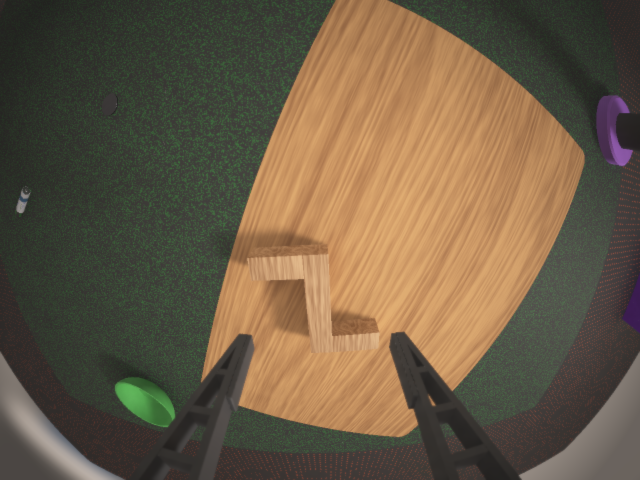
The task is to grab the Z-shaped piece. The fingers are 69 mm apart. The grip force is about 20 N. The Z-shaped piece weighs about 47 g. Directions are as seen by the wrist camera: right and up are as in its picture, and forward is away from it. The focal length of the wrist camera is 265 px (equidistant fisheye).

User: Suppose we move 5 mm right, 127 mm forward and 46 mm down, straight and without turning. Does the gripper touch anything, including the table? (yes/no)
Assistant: yes
